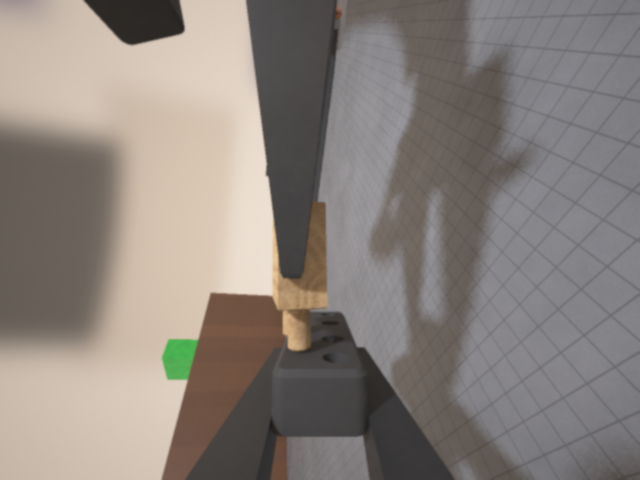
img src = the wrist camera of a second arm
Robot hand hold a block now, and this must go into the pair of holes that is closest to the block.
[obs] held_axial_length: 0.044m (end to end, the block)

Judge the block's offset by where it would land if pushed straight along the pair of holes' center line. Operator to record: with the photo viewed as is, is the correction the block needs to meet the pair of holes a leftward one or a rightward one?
Rightward
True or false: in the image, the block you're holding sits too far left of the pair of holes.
True
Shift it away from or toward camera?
Toward
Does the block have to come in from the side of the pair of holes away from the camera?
Yes
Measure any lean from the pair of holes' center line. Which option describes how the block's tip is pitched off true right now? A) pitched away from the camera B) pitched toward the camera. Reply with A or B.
B
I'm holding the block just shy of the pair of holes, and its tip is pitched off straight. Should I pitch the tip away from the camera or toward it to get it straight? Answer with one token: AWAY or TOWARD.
AWAY
